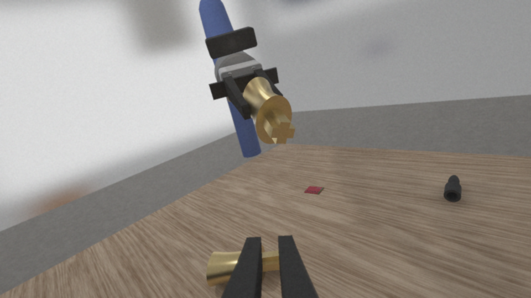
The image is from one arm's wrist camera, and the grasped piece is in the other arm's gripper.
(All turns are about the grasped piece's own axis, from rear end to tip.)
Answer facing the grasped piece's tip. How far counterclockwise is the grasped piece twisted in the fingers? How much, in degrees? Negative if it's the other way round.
-20
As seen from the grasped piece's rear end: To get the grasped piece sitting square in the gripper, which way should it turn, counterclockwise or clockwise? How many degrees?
20° clockwise
